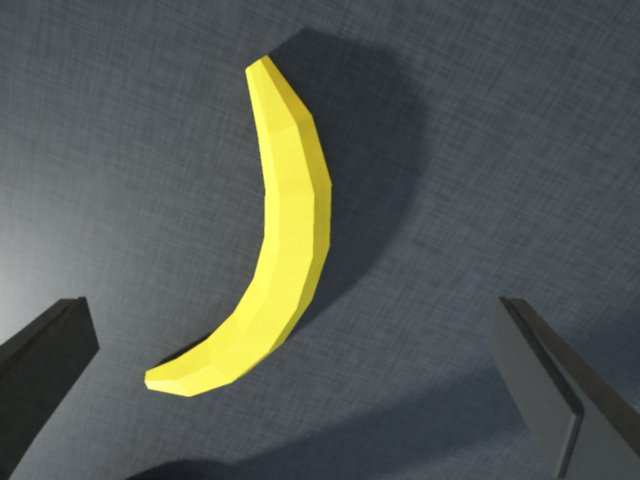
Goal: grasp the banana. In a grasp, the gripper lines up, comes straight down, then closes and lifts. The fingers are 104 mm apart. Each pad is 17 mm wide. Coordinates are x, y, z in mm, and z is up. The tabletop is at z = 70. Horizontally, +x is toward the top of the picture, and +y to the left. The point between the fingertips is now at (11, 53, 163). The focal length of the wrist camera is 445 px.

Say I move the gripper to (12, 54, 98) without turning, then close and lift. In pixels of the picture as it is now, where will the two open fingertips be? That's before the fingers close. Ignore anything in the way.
(169, 223) and (434, 222)

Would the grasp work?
No
